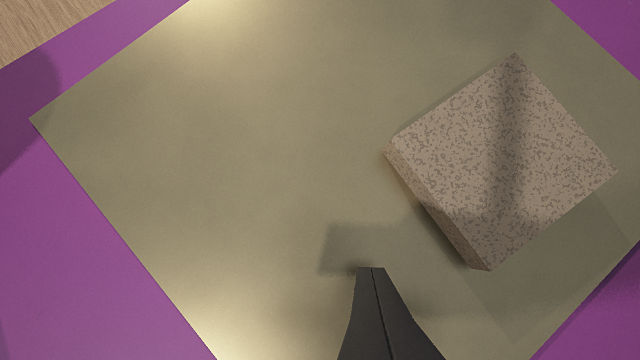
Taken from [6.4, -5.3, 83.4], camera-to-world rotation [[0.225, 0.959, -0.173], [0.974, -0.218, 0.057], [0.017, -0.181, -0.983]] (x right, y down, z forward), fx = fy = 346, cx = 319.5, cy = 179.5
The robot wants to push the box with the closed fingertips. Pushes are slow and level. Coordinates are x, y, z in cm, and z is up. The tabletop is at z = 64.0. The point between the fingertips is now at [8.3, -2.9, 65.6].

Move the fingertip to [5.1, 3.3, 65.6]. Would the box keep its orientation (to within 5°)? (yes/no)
yes
